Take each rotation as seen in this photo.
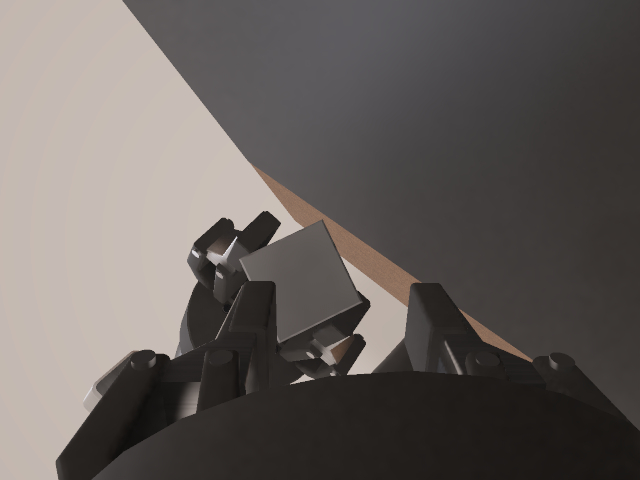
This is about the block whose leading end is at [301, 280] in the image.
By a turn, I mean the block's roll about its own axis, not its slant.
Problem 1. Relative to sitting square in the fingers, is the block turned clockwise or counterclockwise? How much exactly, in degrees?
clockwise, 23°
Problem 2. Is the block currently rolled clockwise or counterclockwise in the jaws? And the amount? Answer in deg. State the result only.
clockwise, 23°
